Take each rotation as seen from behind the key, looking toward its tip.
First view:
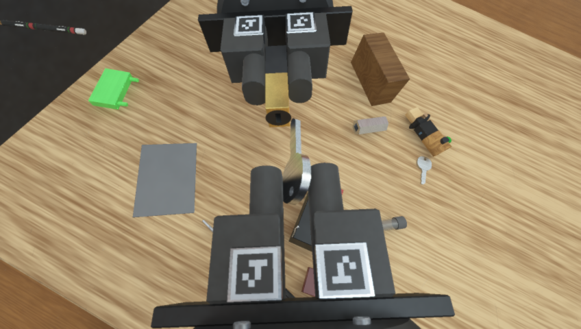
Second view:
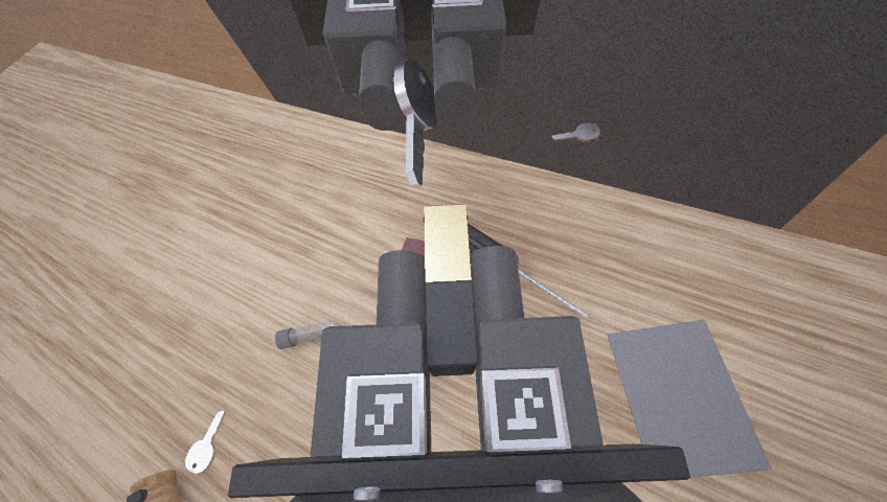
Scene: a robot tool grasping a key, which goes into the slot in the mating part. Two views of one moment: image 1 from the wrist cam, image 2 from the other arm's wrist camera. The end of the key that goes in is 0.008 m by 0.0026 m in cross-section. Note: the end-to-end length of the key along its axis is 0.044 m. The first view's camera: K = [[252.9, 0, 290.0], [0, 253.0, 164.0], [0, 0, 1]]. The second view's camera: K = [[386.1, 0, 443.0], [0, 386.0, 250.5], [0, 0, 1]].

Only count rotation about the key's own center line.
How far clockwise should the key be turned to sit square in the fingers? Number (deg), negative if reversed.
-27.4

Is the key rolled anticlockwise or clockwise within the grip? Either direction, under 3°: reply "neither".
Clockwise
